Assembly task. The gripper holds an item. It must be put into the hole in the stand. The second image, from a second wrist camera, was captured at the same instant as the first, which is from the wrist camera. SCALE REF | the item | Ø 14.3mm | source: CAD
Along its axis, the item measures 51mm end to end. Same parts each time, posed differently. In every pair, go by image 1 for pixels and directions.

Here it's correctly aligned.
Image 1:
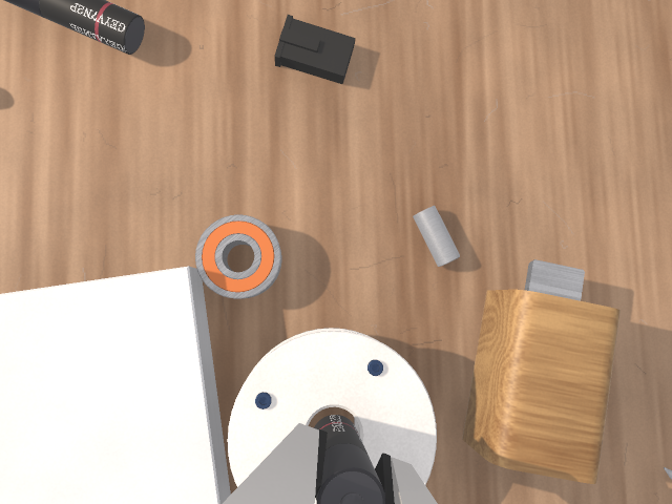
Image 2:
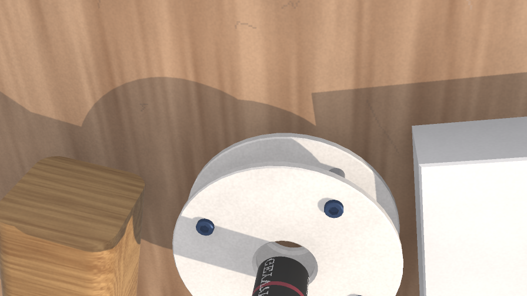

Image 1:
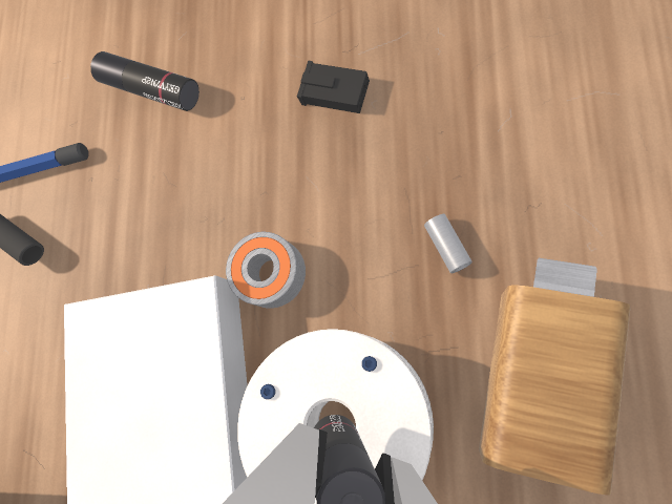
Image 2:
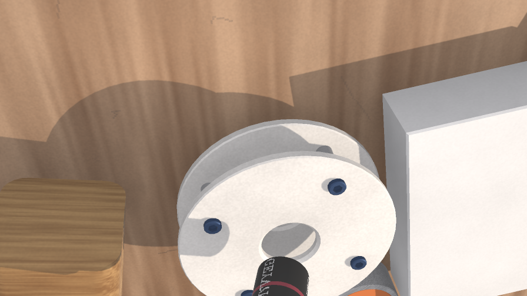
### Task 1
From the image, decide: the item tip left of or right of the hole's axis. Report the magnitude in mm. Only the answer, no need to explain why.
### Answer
Right, 4 mm
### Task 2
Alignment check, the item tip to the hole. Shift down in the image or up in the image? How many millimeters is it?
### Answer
Up, 2 mm
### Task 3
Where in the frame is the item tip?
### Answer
(334, 438)

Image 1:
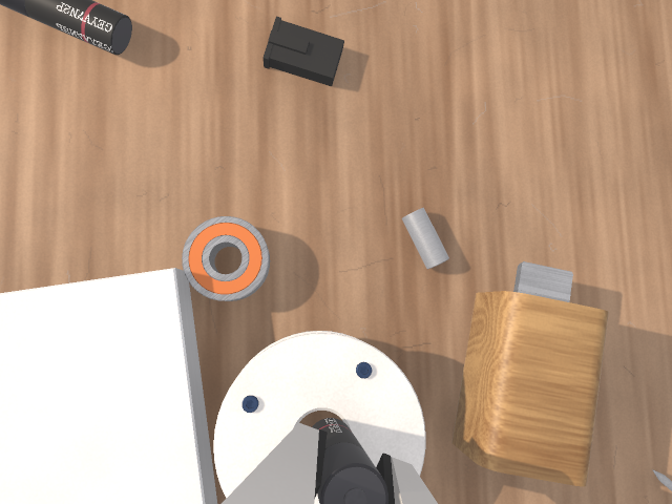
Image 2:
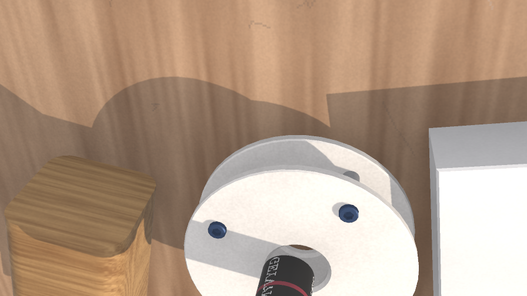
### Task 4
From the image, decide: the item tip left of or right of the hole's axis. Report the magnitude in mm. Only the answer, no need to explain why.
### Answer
Right, 2 mm
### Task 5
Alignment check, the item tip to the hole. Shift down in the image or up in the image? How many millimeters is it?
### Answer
0 mm
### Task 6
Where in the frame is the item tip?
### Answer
(329, 442)

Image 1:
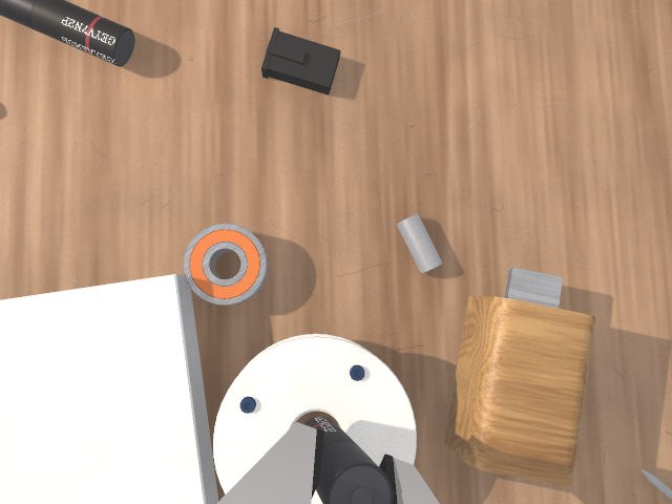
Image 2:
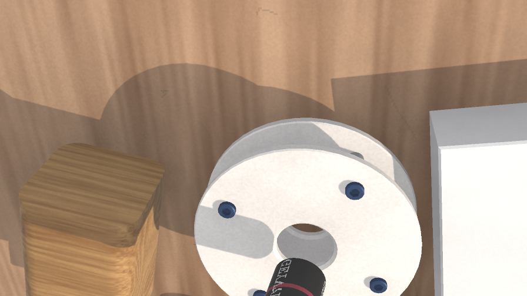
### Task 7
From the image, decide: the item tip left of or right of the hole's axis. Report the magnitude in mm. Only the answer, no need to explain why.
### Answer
0 mm
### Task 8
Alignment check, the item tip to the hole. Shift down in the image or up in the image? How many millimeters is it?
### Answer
Down, 2 mm
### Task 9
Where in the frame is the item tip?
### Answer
(318, 441)

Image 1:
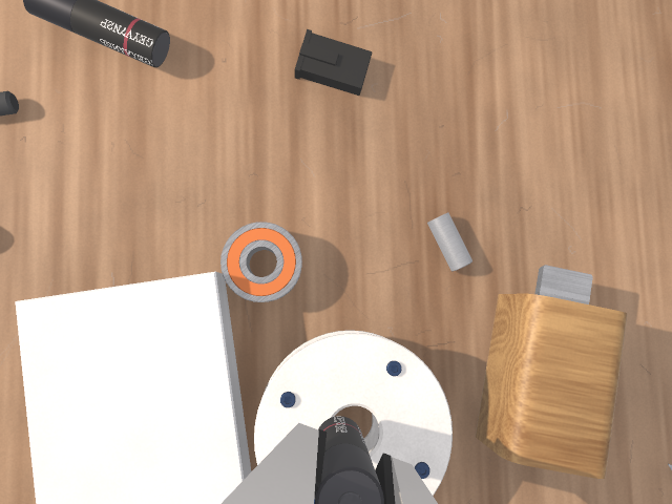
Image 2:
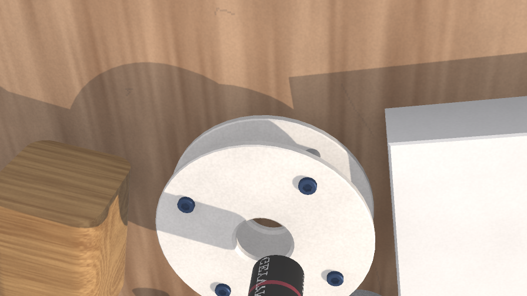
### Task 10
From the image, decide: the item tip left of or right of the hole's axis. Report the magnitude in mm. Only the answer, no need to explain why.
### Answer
Left, 6 mm
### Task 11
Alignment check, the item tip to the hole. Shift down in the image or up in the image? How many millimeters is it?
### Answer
Down, 1 mm
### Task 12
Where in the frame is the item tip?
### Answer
(339, 440)
